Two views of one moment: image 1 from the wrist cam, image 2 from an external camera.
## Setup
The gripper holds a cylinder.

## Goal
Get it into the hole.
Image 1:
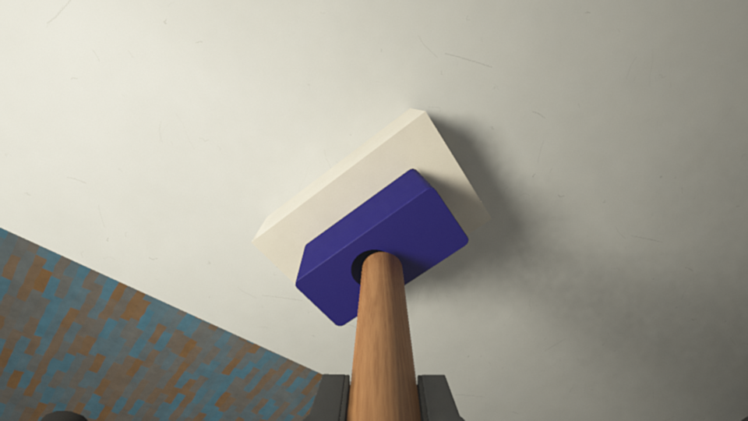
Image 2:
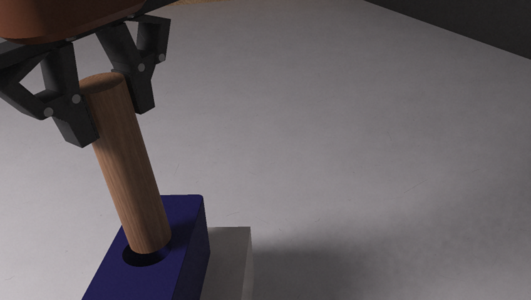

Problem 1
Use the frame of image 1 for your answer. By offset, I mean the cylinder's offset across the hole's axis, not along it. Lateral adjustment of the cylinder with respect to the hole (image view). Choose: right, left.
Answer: Left
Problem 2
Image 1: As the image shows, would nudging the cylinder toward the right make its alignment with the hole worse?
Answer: Yes
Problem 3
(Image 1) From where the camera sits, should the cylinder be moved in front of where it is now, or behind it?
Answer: behind
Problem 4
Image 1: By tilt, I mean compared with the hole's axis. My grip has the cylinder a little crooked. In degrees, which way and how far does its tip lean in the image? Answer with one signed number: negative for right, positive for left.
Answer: -6.5°
